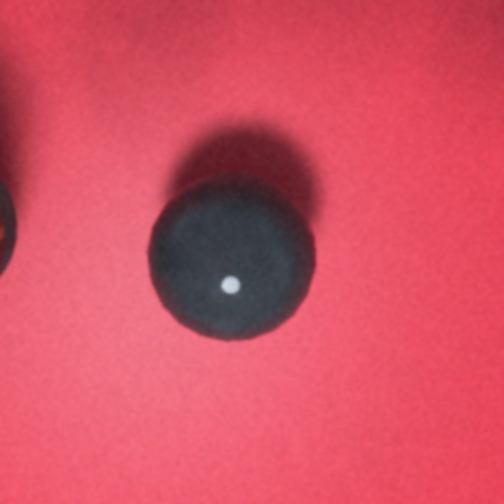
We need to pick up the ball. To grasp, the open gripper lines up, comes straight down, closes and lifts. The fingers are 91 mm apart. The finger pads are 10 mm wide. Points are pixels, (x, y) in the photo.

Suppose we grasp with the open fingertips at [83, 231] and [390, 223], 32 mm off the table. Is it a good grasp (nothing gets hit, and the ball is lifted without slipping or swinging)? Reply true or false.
true
